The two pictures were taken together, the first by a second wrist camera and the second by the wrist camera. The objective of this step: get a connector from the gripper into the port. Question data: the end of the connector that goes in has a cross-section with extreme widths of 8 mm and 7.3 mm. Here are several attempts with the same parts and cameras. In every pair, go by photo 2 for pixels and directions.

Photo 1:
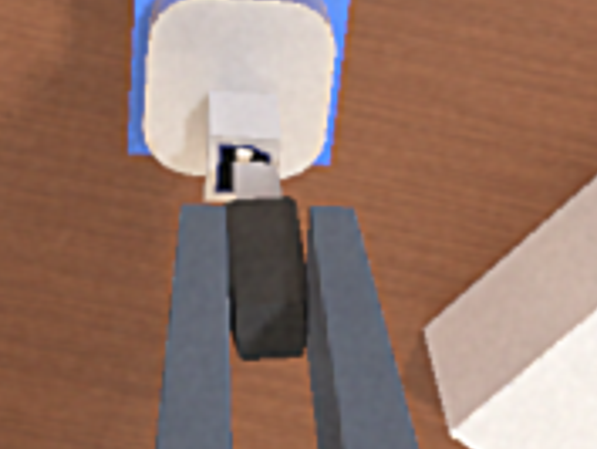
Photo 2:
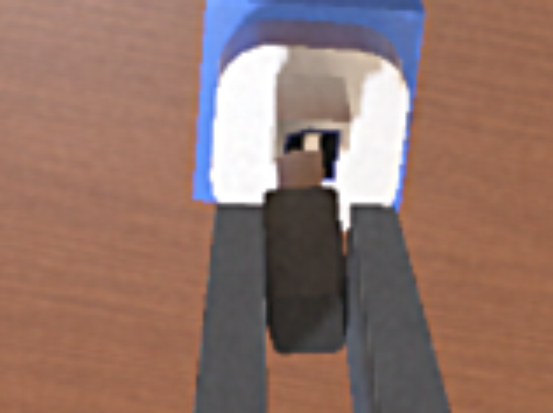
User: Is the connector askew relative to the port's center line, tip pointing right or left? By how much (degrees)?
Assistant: Right, 0.8°
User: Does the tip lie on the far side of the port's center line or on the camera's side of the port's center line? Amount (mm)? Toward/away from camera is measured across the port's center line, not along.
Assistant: Far side, 0.2 mm
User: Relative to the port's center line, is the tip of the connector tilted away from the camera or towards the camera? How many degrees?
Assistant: Away, 0.2°
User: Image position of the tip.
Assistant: (299, 171)
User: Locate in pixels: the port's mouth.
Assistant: (311, 154)
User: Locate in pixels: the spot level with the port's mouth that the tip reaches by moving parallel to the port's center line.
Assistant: (298, 156)

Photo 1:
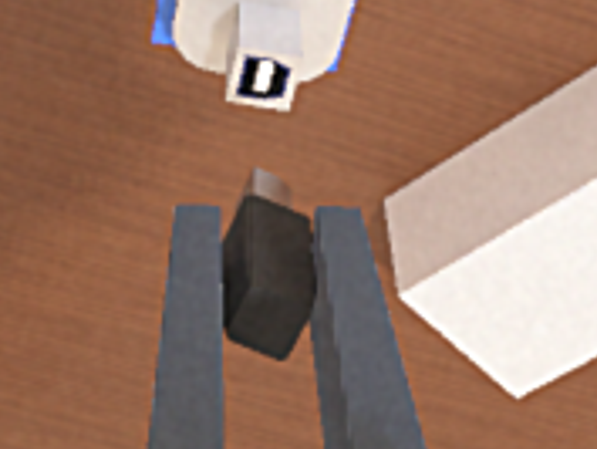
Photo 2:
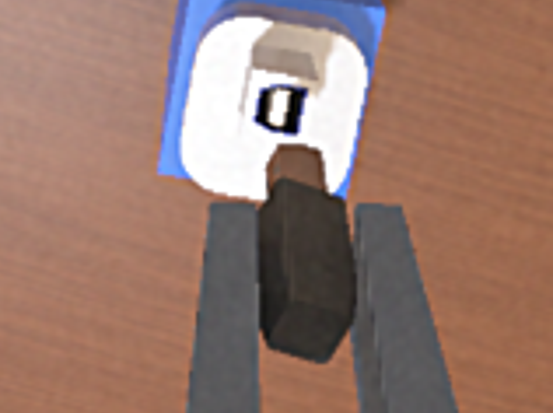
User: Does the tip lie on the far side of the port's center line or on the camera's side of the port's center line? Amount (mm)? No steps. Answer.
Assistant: Camera's side, 2.4 mm
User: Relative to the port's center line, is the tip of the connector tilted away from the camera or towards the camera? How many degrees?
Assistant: Towards, 14.3°
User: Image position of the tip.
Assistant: (291, 160)
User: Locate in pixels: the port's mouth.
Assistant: (279, 108)
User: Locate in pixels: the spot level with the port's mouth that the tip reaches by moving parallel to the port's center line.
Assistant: (281, 95)

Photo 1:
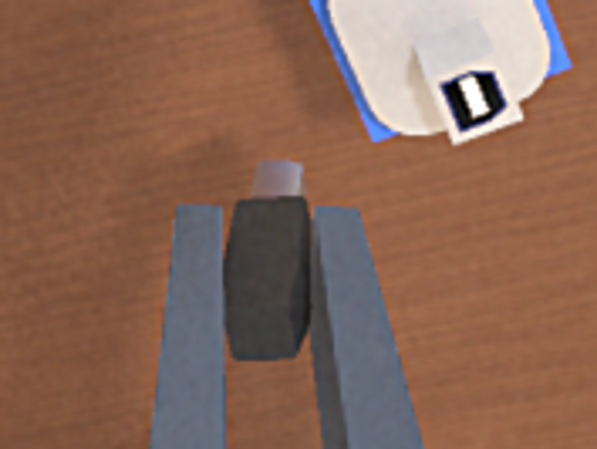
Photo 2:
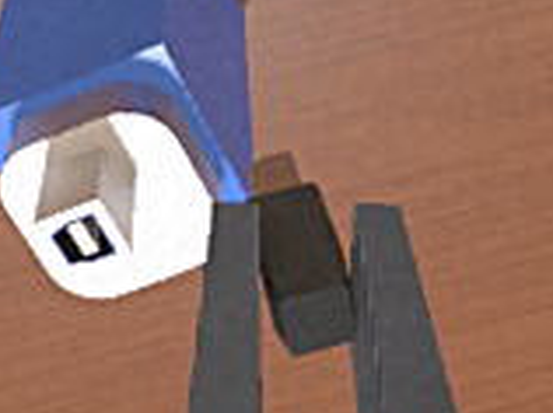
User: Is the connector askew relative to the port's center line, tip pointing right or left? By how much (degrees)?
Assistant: Left, 6.5°
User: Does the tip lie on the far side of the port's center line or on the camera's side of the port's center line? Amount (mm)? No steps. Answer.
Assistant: Camera's side, 15.4 mm
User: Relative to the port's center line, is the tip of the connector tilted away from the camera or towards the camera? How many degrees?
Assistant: Away, 6.5°
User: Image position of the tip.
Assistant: (271, 176)
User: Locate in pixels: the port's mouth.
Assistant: (82, 241)
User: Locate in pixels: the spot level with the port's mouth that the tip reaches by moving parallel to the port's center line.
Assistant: (271, 168)

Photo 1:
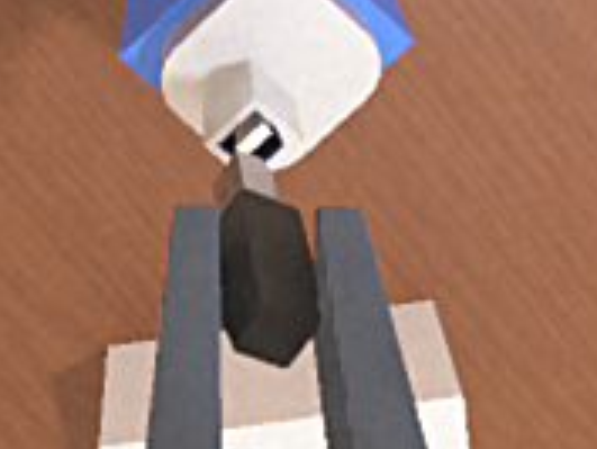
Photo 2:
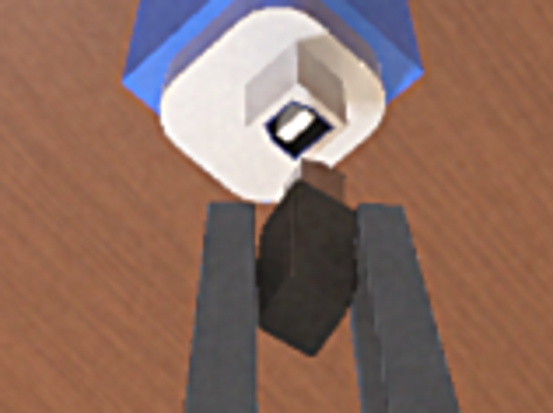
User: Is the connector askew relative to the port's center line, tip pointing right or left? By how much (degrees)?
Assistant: Right, 4.1°
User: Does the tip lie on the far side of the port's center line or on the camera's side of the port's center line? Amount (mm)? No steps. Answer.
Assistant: Far side, 1.8 mm
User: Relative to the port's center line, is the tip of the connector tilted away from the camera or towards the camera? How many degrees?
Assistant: Away, 6.3°
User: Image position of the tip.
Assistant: (313, 181)
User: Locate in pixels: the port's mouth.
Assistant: (296, 128)
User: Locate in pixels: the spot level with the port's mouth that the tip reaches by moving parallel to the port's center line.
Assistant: (310, 137)
